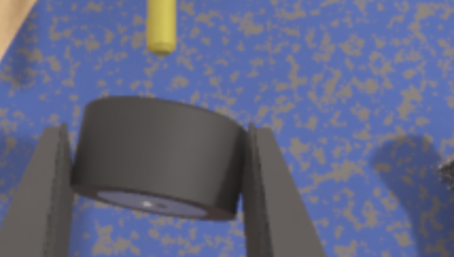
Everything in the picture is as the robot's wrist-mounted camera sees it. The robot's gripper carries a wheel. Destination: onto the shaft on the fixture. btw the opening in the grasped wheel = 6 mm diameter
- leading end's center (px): [167, 120]
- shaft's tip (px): [161, 53]
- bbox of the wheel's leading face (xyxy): [85, 93, 250, 142]
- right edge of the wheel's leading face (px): [249, 134]
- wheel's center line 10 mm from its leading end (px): [157, 173]
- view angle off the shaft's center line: 68.2°
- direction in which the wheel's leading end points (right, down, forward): [0.18, -0.97, 0.19]
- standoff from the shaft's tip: 14.3 mm
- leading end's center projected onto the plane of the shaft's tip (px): [167, 46]

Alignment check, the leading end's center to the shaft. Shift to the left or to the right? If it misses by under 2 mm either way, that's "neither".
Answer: neither

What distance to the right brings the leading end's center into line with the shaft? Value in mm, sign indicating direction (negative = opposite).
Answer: -1.1

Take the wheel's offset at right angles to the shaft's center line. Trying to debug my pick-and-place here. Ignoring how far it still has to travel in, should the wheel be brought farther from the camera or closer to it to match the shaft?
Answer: Farther

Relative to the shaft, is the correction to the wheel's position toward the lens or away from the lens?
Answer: Away from the lens

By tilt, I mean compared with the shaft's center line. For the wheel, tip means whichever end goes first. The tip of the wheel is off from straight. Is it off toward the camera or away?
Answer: toward

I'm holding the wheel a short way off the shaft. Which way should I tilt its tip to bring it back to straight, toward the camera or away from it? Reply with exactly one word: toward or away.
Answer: away

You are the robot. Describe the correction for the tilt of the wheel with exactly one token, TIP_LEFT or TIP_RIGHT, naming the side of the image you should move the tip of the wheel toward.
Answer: TIP_LEFT
